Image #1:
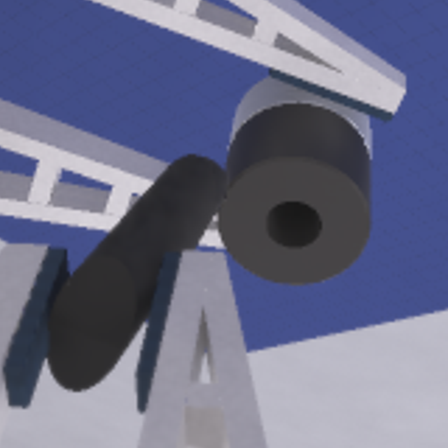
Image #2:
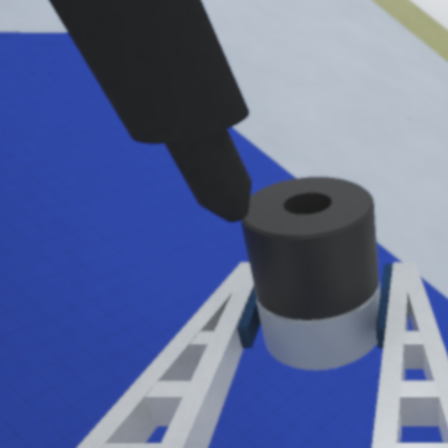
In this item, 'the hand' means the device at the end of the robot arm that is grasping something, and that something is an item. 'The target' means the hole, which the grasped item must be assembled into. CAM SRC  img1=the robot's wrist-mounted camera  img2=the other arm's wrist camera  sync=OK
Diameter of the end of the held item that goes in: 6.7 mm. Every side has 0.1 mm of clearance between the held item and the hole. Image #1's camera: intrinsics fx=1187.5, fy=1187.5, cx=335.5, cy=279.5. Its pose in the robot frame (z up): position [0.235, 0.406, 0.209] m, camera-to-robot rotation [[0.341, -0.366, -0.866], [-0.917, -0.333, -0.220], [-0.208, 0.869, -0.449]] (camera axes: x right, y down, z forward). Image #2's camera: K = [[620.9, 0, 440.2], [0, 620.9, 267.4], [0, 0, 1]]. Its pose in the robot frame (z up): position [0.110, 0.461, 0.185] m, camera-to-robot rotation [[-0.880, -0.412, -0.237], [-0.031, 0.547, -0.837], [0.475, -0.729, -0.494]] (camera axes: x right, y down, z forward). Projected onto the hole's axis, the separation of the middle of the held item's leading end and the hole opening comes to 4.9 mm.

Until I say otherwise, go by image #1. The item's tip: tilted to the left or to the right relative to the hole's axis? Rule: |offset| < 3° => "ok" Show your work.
Tip at (207, 174)
30 mm back along its center line: (130, 274)
If it were straight, that would be at (173, 338)
The difference has a component of 49.9 px to the left
At about 10.81 px/mm, that's 49.9 / 10.81 = 4.6 mm
Its rear end leans asin(4.6 / 30) = 9° that way, so its tip points to the right
Final answer: right

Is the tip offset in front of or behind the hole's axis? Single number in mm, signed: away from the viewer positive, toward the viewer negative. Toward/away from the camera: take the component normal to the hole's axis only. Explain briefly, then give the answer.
Image #1: tip at (207, 174), hole at (293, 224)
Image #2: tip at (236, 214), hole at (307, 203)
Let g be the gap along the axis, d the offset away from image #1's camera, and s the offset to the right in image #1
s ≈ -11.0 mm
In image #1 it looks -4.9 mm out along the axis: 0.55 g + 0.83 d + 0.06 s = -4.9
In image #2 it looks -0.5 mm out along the axis: 0.89 g - 0.01 d + 0.45 s = -0.5
Solving: g = 4.9 mm, d = -8.4 mm
Final answer: -8.4

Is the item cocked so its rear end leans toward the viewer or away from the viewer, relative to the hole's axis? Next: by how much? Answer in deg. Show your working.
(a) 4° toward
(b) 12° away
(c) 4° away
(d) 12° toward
Tip at (207, 174)
30 mm back along its center line: (130, 274)
If it were straight, that would be at (173, 338)
The difference has a component of 51.5 px toward the viewer
At about 8.4 px/mm, that's 51.5 / 8.4 = 6.1 mm
Its rear end leans asin(6.1 / 30) = 12° that way, so its tip points away from the viewer
Final answer: d
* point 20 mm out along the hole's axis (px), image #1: (284, 325)
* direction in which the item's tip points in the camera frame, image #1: [0.14, -0.39, 0.91]
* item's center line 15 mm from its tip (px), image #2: (181, 106)
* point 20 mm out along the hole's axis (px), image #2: (289, 61)
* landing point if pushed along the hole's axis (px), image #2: (243, 248)
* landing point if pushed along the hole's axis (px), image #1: (211, 152)
